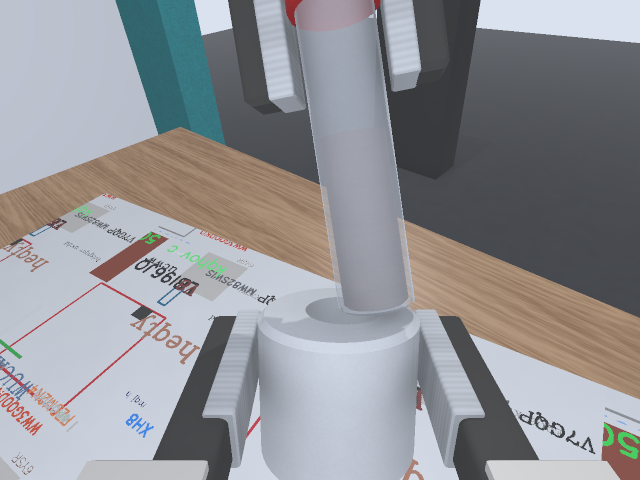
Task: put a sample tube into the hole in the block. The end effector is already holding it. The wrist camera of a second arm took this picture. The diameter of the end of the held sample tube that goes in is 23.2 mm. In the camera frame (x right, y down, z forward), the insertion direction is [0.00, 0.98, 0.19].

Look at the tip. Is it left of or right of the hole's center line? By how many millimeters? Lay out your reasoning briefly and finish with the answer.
Tip at (376, 305), hole at (343, 309)
Gap along the axis ≈ 2.1 mm
Pushed straight in, it lands at (376, 311)
Its miss has a component of 33.0 px right
Scale that way ≈ 3.23 px/mm
Offset = 33.0 / 3.23 = 10.2 mm
Answer: right, 10.2 mm

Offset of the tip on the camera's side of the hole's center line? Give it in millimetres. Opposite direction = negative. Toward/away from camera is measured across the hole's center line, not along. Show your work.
Tip at (376, 305), hole at (343, 309)
Gap along the axis ≈ 2.1 mm
Pushed straight in, it lands at (376, 311)
Its miss has a component of 1.5 px towards the camera
Scale that way ≈ 1.16 px/mm
Offset = 1.5 / 1.16 = 1.3 mm
Answer: 1.3

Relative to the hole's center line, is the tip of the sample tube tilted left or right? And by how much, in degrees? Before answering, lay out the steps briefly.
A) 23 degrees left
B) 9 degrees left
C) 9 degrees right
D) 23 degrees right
Tip at (376, 305)
50 mm back along its center line: (353, 142)
If it were straight, that would be at (381, 138)
The difference has a component of 27.7 px left
At about 3.46 px/mm, that's 27.7 / 3.46 = 8.0 mm
Its rear end leans asin(8.0 / 50) = 9° that way, so its tip points right
Answer: C

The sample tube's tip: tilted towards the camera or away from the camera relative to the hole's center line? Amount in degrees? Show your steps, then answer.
If it were straight, the sample tube would be seen about 70° from end-on
It's seen about 75° from end-on
Its rear end leans 75 - 70 = 5° away from the camera, so its tip points towards the camera
Answer: towards, 5 degrees

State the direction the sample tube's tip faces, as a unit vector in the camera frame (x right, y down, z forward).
[0.15, 0.99, 0.08]

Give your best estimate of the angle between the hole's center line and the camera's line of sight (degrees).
69 degrees

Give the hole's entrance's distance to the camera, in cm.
12.8 cm

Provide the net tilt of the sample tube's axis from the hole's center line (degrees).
11 degrees
